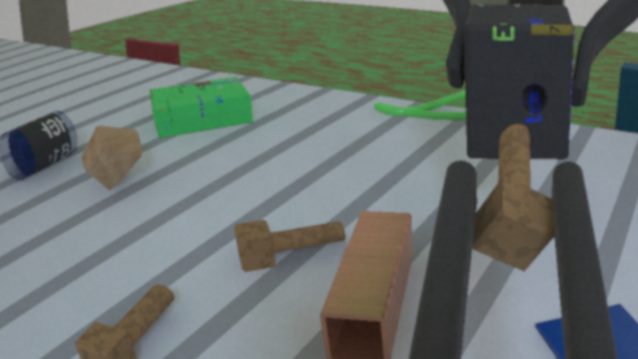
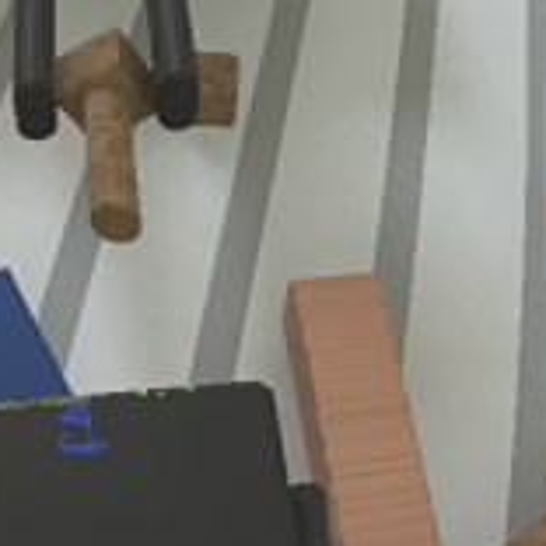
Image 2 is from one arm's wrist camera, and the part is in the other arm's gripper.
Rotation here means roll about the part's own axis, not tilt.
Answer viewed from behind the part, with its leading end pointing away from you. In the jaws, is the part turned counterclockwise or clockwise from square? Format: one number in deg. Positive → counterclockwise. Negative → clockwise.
-30.6
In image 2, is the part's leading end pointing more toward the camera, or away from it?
Toward
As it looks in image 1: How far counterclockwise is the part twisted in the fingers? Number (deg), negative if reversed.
-30.6
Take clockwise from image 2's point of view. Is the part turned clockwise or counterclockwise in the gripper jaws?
Counterclockwise
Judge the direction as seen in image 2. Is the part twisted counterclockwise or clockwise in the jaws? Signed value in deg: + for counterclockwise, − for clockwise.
+30.6
